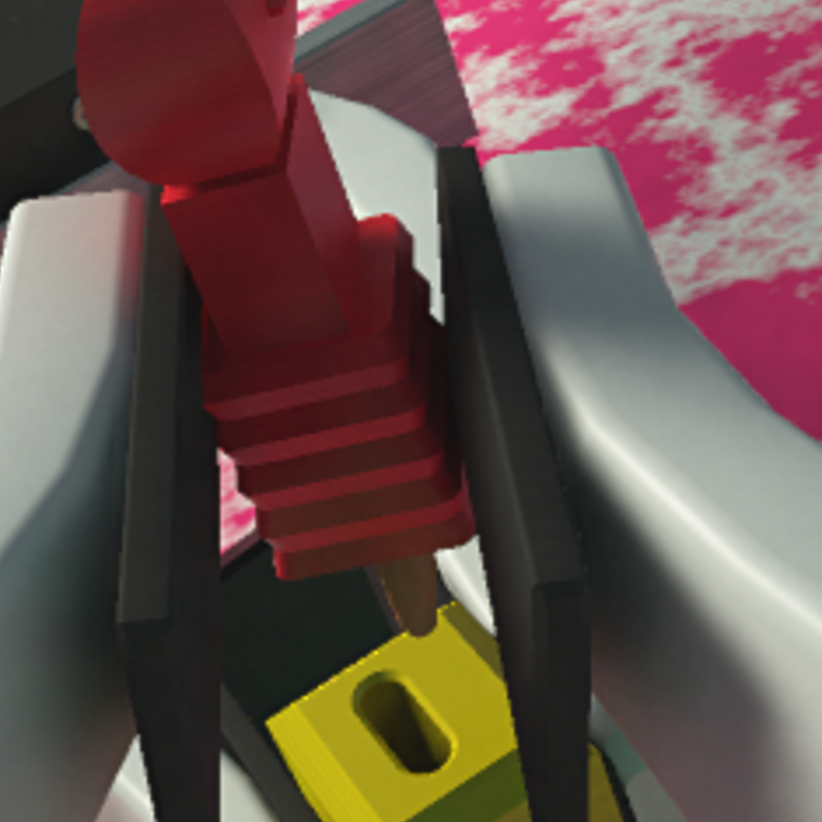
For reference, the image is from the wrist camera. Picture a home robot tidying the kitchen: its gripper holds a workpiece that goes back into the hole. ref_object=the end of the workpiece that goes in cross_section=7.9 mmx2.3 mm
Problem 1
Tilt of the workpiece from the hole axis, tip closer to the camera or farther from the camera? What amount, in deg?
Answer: 3 deg closer
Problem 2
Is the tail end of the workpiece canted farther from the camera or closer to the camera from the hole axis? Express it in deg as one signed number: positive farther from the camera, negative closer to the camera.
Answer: 3
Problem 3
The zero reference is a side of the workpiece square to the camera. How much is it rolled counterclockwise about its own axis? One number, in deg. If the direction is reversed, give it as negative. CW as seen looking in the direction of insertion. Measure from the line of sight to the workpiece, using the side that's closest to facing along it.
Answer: -17
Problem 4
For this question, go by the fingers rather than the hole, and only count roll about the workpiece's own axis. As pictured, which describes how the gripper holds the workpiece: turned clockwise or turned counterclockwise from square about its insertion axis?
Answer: It's held turned clockwise from square.
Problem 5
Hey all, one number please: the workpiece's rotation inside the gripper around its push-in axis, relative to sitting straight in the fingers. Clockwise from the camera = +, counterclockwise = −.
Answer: 7°
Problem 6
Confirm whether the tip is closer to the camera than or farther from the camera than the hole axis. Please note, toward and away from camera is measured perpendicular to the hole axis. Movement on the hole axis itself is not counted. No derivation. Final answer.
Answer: Farther
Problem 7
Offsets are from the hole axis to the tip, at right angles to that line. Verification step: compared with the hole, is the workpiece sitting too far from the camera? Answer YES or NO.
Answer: YES
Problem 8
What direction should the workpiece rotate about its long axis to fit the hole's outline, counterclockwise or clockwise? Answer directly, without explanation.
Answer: Counterclockwise
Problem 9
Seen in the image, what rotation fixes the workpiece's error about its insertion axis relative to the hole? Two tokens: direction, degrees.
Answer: anticlockwise 31
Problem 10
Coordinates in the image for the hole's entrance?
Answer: [402, 721]
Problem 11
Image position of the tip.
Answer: [423, 599]
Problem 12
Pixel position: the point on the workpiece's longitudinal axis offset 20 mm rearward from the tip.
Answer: [323, 355]
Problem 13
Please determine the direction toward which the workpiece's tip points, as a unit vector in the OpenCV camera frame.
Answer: [0.31, 0.75, 0.58]
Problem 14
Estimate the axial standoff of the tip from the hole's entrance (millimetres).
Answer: 6.9
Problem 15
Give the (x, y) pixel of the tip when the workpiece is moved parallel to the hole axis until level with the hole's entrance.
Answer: [451, 667]
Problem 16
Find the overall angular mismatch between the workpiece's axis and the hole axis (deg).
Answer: 3
